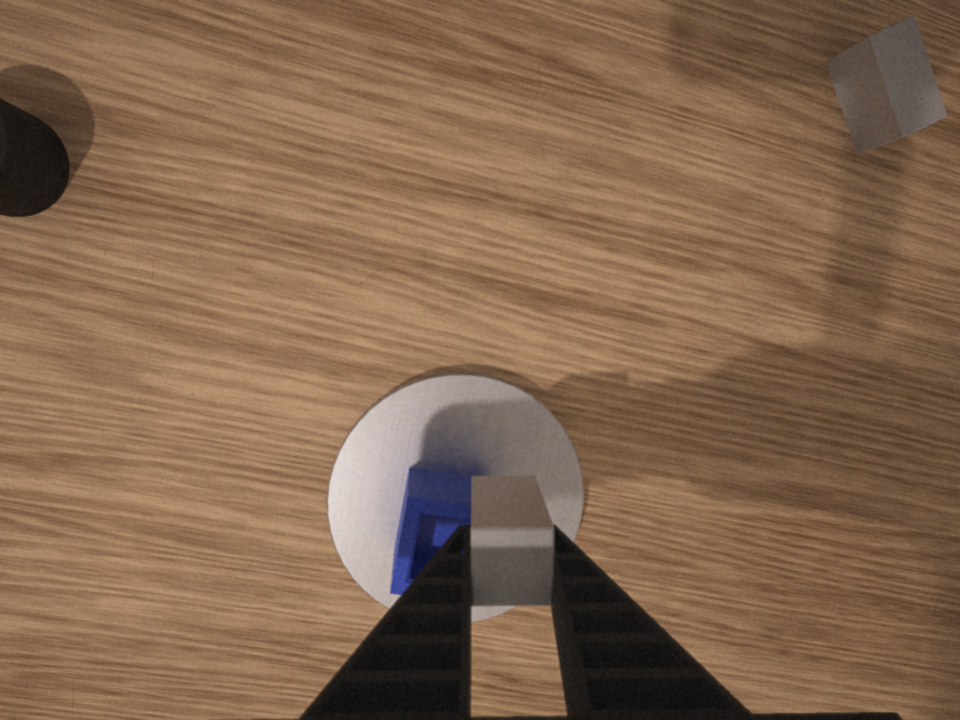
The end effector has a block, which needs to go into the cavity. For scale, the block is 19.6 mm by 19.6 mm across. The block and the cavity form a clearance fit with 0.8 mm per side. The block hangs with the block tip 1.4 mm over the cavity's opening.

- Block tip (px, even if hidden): (503, 505)
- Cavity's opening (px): (448, 551)
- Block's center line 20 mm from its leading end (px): (507, 534)
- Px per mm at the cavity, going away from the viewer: 3.1
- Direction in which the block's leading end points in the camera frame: [-0.01, -0.10, 0.99]
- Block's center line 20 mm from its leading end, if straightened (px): (515, 532)
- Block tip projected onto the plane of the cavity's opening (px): (502, 504)
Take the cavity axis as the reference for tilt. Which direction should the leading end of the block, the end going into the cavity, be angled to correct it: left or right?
left
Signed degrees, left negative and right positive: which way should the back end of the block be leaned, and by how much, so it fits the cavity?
+6°
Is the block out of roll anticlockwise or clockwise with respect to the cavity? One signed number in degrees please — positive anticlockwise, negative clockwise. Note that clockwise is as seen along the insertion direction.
11
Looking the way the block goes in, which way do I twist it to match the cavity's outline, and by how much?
Clockwise, 11°
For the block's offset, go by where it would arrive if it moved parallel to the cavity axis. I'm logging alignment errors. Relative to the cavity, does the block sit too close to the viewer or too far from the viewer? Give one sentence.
It sits too close to the viewer.
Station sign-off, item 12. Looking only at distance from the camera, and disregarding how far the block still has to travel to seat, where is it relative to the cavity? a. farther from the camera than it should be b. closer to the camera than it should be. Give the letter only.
b
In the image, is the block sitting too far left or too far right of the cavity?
Right
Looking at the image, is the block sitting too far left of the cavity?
No
